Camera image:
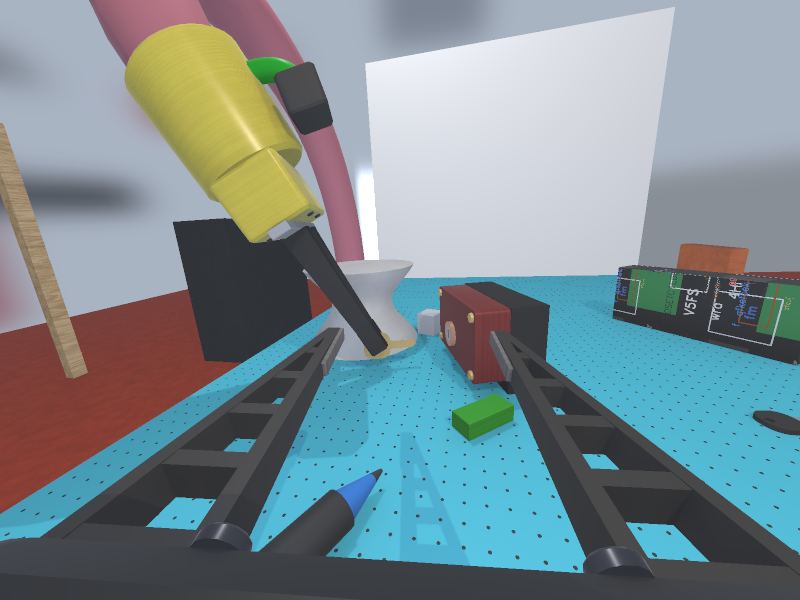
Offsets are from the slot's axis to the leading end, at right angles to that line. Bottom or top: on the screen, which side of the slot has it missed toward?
bottom
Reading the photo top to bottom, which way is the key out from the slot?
Toward the bottom
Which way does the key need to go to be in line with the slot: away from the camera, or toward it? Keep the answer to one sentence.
It needs to go toward the camera.
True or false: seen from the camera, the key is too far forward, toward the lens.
False
